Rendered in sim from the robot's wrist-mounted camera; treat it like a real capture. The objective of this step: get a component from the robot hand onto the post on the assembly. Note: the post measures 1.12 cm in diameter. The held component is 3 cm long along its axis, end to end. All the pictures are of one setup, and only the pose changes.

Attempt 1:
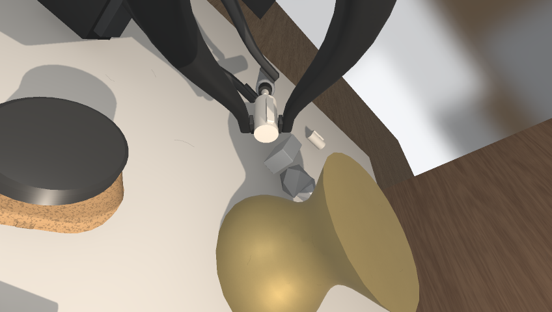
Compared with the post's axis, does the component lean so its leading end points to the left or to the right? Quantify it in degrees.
left, 1°

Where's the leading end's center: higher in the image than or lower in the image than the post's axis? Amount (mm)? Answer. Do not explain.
lower, 2 mm

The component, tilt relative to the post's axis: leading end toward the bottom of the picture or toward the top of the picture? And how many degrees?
up, 20°
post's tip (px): (264, 95)
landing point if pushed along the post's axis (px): (265, 97)
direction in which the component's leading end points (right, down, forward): [-0.04, -0.75, 0.65]

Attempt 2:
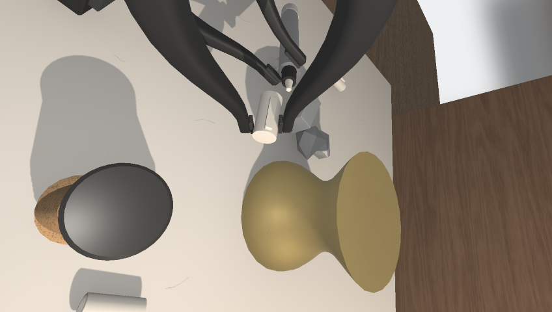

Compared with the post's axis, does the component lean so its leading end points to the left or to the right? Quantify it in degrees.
right, 5°

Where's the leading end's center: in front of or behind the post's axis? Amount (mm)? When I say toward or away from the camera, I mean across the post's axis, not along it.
0 mm

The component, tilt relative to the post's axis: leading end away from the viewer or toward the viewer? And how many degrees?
toward, 8°
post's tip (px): (288, 89)
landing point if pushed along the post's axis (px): (272, 89)
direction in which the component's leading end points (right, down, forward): [0.14, -0.88, 0.45]

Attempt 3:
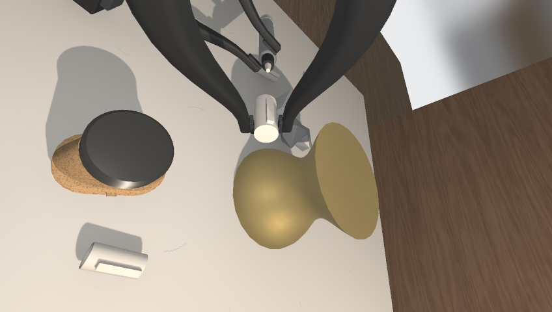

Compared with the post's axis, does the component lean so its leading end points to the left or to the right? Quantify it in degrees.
0°

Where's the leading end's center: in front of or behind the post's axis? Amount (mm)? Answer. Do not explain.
0 mm

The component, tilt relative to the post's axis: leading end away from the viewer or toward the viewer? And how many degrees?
toward, 1°
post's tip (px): (268, 70)
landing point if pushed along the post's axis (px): (264, 70)
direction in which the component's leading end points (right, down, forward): [-0.04, -0.75, 0.65]

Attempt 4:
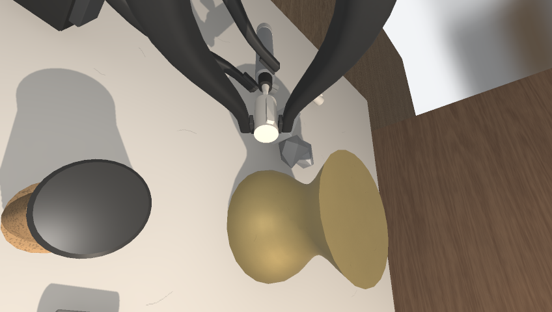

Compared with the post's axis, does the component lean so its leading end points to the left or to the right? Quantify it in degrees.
0°

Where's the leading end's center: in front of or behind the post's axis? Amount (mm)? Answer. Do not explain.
0 mm

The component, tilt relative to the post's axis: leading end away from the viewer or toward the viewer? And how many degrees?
0°
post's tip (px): (265, 93)
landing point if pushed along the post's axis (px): (265, 93)
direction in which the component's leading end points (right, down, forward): [-0.04, -0.75, 0.65]

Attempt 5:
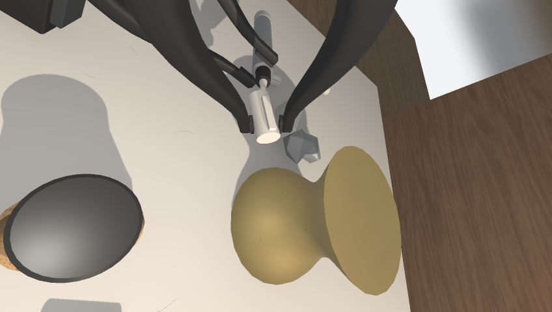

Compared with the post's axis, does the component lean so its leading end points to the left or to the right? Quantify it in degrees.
left, 11°

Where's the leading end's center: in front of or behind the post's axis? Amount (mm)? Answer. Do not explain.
behind, 1 mm

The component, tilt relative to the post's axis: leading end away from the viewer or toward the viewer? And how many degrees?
toward, 17°
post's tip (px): (263, 89)
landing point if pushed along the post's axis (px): (259, 90)
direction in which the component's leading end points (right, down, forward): [-0.21, -0.91, 0.35]

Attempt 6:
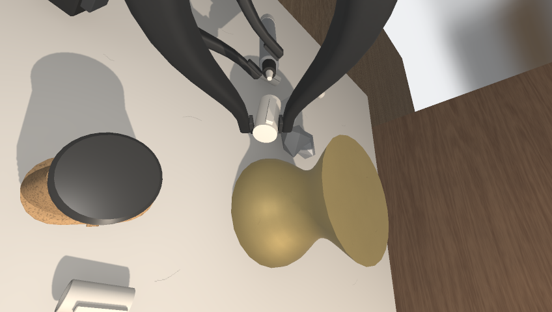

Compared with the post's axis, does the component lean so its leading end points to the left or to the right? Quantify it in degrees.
right, 8°

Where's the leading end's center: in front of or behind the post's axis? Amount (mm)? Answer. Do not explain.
behind, 4 mm

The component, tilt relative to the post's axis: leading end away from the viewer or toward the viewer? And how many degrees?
away, 1°
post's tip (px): (269, 78)
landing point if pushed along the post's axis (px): (269, 83)
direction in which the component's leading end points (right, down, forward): [0.09, -0.75, 0.66]
